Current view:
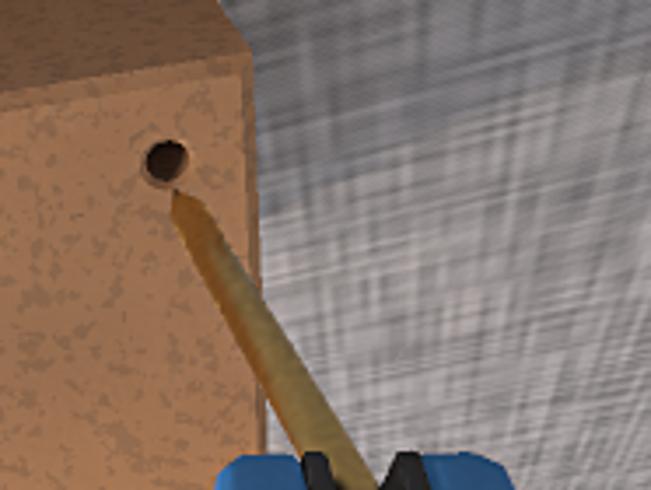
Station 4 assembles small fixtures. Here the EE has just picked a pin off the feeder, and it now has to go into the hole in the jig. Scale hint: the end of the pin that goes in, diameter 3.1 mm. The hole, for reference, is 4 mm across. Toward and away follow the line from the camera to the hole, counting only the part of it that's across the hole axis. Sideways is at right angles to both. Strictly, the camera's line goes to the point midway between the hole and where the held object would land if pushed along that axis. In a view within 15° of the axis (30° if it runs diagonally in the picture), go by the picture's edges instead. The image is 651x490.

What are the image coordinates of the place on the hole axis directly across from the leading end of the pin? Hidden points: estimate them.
(179, 191)
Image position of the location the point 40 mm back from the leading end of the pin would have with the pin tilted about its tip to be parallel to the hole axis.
(280, 472)
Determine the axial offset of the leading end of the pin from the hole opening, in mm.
6.5 mm
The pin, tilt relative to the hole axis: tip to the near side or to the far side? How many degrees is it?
Near side, 2.3°
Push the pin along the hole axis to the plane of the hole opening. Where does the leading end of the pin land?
(164, 163)
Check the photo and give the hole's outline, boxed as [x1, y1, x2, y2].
[146, 142, 190, 183]
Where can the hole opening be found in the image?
(168, 163)
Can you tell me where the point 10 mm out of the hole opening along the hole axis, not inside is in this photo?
(185, 208)
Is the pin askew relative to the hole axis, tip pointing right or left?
Left
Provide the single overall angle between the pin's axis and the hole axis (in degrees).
5.0°
